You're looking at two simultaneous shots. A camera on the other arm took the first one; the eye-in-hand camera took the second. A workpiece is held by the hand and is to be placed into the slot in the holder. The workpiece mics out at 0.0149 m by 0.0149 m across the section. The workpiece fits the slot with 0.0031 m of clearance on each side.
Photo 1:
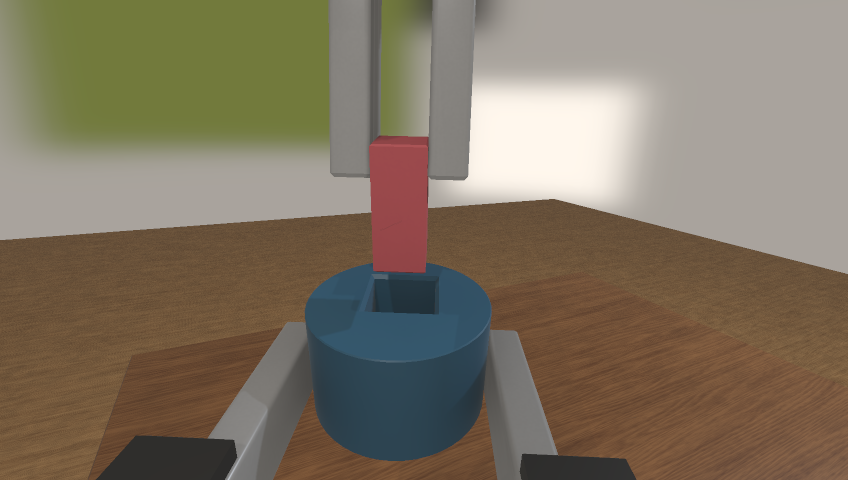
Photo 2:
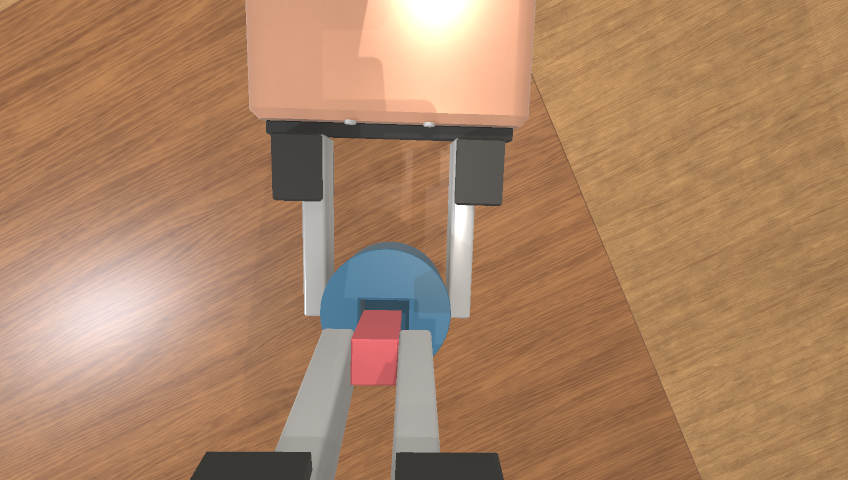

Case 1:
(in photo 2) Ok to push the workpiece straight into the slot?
Yes. It's lined up and straight, so slide it straight in.
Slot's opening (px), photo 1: (402, 292)
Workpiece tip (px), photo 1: (401, 261)
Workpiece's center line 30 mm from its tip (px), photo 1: (401, 163)
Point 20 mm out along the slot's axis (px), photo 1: (402, 234)
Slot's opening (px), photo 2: (384, 324)
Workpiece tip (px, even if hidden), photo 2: (382, 327)
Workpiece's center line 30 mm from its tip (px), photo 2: (376, 355)
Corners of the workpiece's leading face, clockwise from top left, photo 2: (365, 310), (400, 311), (399, 344), (365, 344)
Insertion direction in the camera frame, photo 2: [-0.03, -0.08, 1.00]
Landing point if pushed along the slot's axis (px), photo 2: (384, 319)
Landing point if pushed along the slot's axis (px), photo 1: (401, 295)
